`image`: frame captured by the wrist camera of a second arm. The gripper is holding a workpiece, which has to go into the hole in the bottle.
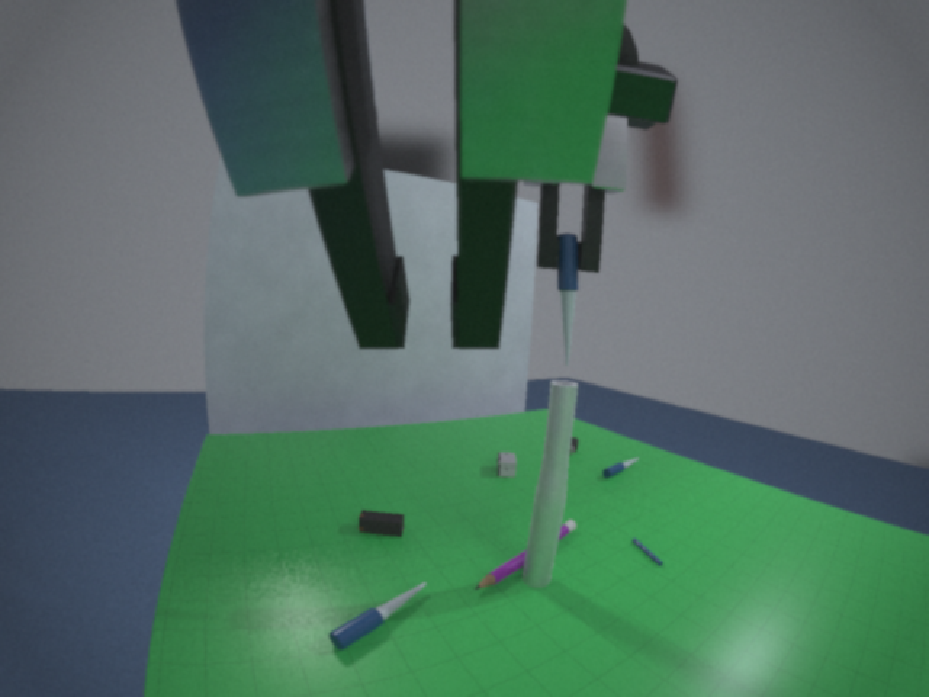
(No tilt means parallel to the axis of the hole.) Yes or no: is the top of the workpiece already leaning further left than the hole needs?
yes

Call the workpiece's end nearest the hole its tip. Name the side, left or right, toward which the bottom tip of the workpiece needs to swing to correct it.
left
